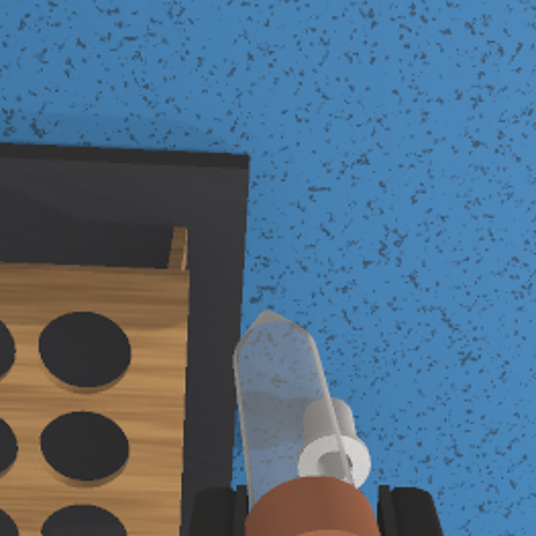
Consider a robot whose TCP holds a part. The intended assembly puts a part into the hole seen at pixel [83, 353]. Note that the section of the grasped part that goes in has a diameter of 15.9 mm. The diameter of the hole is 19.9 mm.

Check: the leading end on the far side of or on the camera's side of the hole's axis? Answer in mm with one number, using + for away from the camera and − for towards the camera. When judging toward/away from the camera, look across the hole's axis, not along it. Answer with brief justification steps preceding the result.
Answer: Leading end at (267, 319), hole at (83, 353)
Gap along the axis ≈ 6.2 mm
Pushed straight in, it lands at (267, 303)
Its miss has a component of 70.5 px towards the camera
Scale that way ≈ 4.24 px/mm
Offset = 70.5 / 4.24 = 16.6 mm
=> -16.6

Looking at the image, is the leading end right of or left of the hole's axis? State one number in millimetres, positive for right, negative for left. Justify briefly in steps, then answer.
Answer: Leading end at (267, 319), hole at (83, 353)
Gap along the axis ≈ 6.2 mm
Pushed straight in, it lands at (267, 303)
Its miss has a component of 175.0 px right
Scale that way ≈ 4.81 px/mm
Offset = 175.0 / 4.81 = 36.4 mm
=> 36.4

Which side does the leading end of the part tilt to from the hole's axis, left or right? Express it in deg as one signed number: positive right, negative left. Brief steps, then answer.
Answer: Leading end at (267, 319)
50 mm back along its center line: (301, 490)
If it were straight, that would be at (275, 491)
The difference has a component of 25.6 px right
At about 6.6 px/mm, that's 25.6 / 6.6 = 3.9 mm
Its back end leans asin(3.9 / 50) = 4° that way, so its leading end points left
=> -4
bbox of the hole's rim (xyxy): [36, 311, 131, 394]
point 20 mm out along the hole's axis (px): (66, 411)
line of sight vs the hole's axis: 33 deg
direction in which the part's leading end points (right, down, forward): [-0.11, -0.29, 0.95]
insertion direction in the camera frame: [-0.03, -0.30, 0.95]
